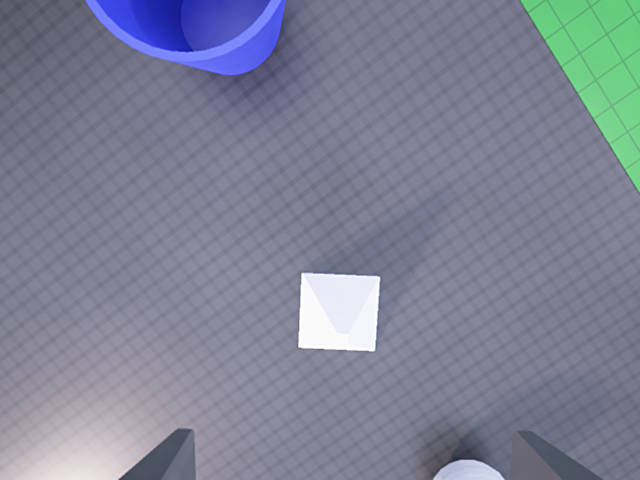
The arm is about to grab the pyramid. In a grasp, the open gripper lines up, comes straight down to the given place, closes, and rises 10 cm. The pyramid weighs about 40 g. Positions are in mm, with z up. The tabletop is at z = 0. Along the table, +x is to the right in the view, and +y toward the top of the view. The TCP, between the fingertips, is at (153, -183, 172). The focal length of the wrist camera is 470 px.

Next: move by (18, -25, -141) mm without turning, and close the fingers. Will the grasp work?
Yes
